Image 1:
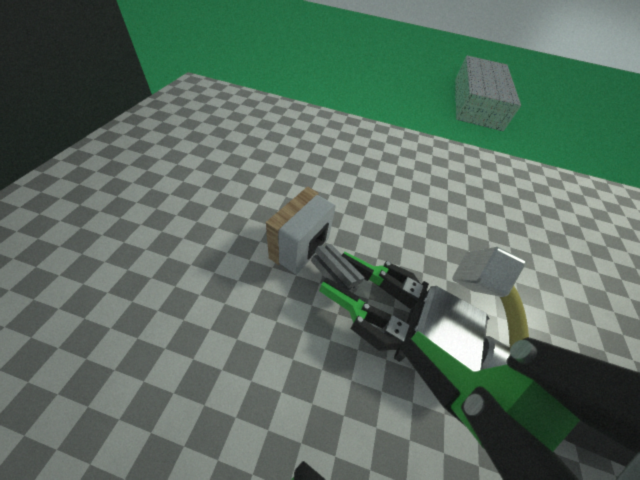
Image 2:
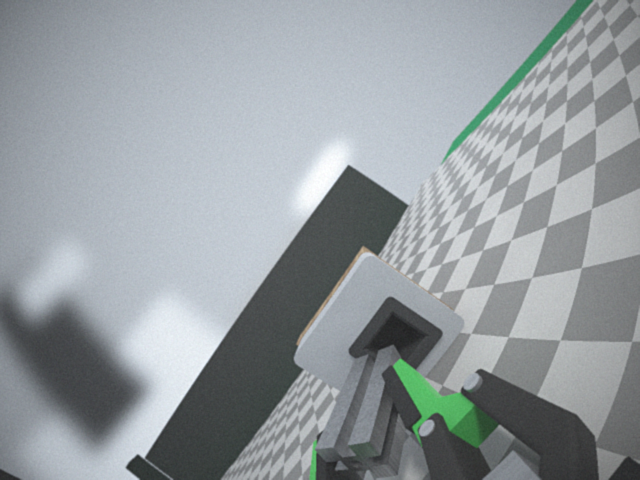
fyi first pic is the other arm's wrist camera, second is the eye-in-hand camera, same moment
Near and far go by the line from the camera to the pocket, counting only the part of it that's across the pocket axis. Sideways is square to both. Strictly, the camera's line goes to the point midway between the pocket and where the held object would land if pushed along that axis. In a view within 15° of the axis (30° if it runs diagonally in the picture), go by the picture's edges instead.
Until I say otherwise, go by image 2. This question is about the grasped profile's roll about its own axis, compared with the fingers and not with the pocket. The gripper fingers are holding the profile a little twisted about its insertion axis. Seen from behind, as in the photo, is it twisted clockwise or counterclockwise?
Clockwise
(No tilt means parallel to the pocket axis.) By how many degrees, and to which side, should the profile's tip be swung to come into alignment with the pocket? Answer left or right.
18 degrees, left
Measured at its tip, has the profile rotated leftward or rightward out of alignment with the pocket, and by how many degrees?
Rightward, 18°
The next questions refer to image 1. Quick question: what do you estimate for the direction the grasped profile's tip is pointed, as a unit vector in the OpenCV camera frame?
[-0.60, -0.62, 0.51]
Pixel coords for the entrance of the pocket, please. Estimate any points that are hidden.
(318, 241)
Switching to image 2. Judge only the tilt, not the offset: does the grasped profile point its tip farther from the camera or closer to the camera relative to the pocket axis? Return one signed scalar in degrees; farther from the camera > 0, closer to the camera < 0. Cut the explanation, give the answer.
-7
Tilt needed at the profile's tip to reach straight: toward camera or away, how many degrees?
Away, 7°
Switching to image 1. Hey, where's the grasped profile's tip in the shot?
(320, 252)
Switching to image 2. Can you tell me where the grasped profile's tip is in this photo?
(383, 368)
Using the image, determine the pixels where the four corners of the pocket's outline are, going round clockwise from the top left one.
(392, 315), (426, 337), (400, 370), (366, 349)
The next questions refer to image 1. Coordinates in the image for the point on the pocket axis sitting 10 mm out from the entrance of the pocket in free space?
(326, 246)
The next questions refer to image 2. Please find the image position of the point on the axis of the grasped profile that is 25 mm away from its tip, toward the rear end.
(373, 407)
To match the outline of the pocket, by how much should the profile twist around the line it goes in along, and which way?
Anticlockwise, 25°.
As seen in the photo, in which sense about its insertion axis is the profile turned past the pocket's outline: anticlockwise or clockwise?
clockwise
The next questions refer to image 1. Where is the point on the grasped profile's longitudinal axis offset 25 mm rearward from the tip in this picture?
(335, 268)
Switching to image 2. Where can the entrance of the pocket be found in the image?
(396, 343)
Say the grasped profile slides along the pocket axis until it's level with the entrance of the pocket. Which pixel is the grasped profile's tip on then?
(381, 359)
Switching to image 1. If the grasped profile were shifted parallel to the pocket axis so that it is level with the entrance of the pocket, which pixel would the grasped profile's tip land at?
(313, 247)
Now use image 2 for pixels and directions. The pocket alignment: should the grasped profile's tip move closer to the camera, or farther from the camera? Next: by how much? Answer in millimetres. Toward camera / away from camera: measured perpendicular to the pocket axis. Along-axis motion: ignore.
5.3 mm closer
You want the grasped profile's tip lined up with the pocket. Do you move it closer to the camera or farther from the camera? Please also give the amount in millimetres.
5.3 mm closer
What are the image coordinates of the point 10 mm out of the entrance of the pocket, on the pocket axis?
(400, 351)
